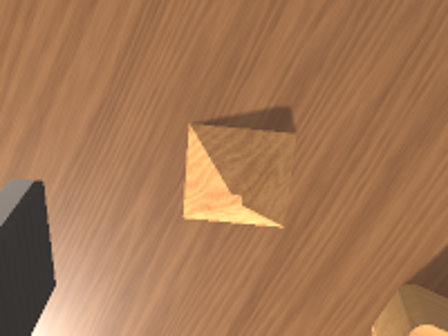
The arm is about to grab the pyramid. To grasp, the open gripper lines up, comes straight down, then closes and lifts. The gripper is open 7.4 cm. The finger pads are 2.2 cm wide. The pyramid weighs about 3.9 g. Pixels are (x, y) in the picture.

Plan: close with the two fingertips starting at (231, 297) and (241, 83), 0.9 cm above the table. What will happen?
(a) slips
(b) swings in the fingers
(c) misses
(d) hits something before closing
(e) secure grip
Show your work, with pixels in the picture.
Way in: clear.
The fingers overlap it by 0.6 cm from their tips.
They meet a corner or a slope.
That's too steep for friction to hold.
Answer: a
